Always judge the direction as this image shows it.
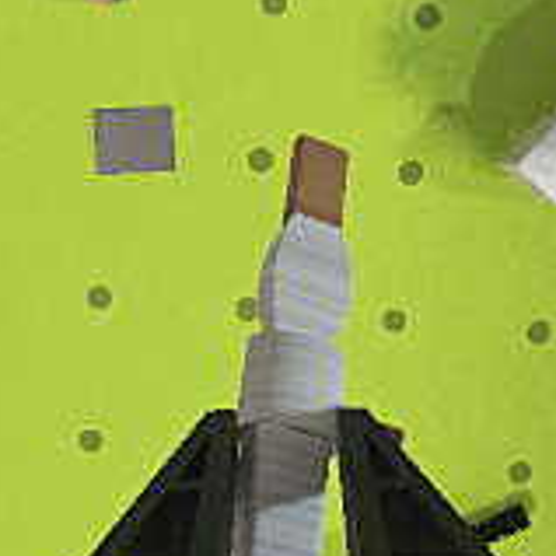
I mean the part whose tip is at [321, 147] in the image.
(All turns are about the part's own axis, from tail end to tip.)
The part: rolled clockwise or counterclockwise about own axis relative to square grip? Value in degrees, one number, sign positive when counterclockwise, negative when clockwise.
-26
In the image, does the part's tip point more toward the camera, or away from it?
Away
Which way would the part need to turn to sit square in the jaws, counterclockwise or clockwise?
Counterclockwise
